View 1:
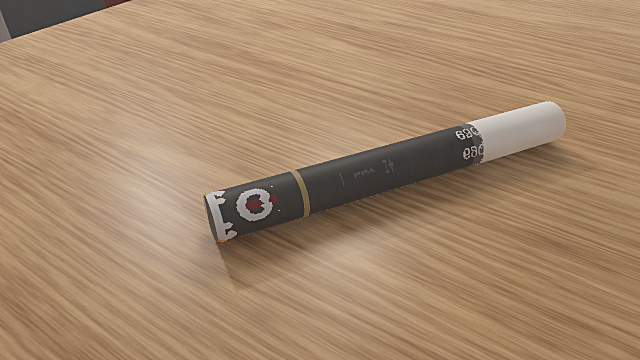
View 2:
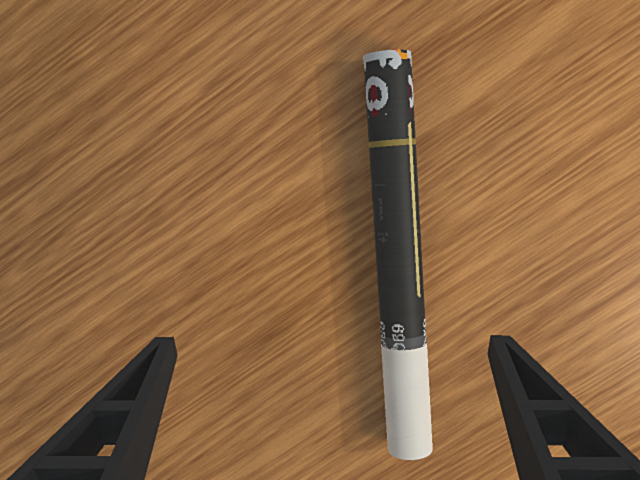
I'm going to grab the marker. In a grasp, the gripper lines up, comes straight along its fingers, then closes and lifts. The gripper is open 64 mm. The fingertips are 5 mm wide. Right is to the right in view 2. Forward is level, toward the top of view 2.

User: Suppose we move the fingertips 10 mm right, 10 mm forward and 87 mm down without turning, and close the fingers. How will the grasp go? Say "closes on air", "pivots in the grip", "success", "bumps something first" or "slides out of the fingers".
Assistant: success

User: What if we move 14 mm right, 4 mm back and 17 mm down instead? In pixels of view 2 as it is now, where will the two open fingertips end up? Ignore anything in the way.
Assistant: (256, 341) and (532, 340)

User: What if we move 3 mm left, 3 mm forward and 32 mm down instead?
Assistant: (195, 297) and (444, 295)
